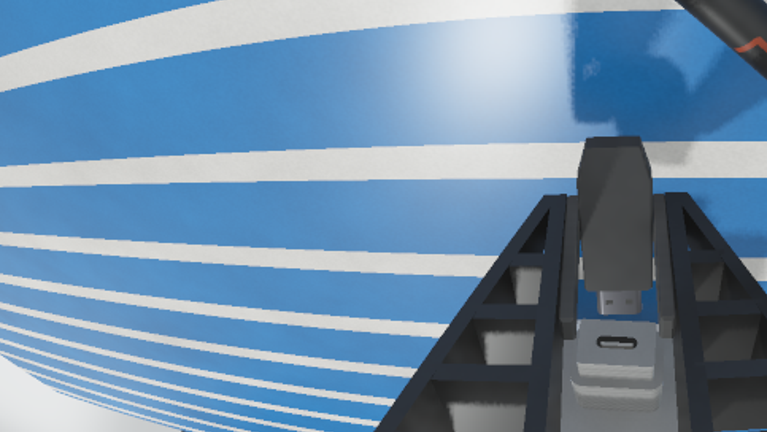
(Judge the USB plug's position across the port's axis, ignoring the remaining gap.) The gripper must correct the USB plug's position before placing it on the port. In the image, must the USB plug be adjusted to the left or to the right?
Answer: To the left
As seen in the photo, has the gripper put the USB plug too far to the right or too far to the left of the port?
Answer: It has put it too far to the right.
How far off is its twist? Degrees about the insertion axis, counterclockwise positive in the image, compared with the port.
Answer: +5
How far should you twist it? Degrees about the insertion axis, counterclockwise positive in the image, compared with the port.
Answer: -5
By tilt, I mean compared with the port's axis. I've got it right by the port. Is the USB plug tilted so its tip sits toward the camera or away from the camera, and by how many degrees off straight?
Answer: Tip toward the camera, 21°
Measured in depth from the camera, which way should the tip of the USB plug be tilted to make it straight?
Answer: Away from the camera
